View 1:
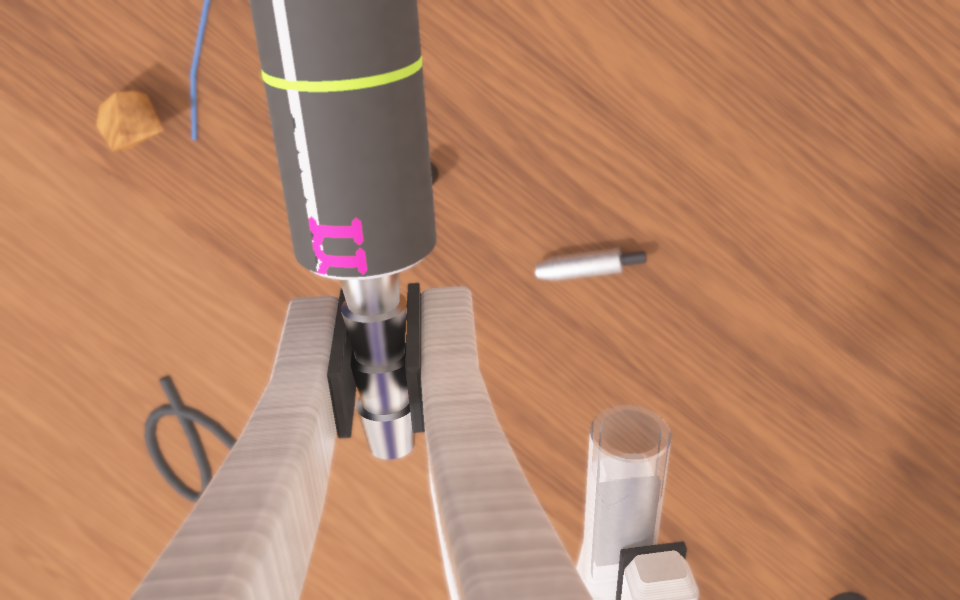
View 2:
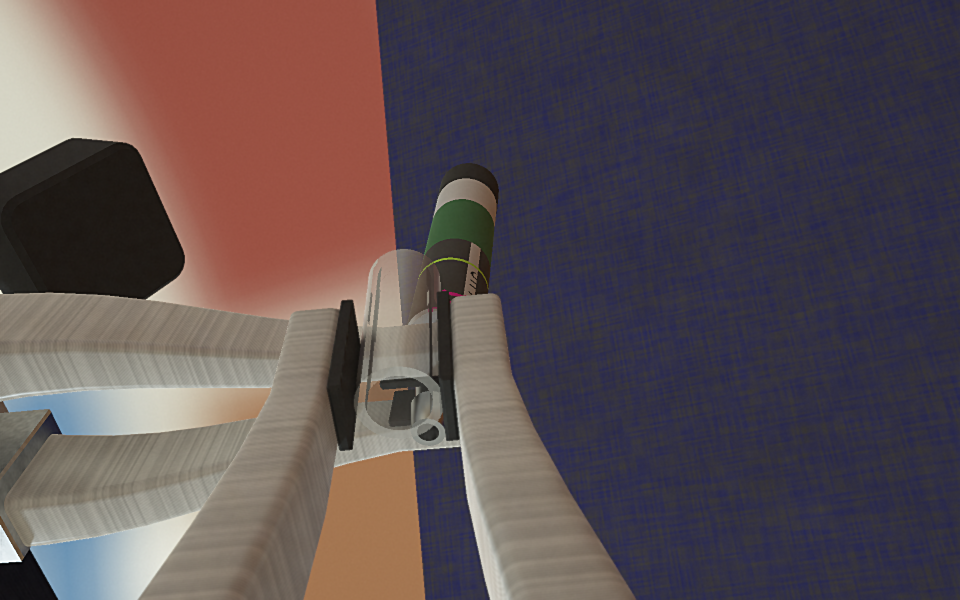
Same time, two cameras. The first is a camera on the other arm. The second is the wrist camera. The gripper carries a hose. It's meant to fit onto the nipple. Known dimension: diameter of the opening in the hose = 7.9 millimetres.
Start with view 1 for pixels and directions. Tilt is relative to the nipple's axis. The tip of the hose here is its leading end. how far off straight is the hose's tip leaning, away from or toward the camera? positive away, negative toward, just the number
-7°

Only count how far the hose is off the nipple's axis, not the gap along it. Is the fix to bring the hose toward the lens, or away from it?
Toward the lens, 4.0 mm.

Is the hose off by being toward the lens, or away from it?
Away from the lens, 4.0 mm.

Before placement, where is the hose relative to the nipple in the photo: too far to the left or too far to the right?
It's too far to the right.

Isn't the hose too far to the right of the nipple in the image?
Yes

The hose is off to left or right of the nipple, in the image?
Right
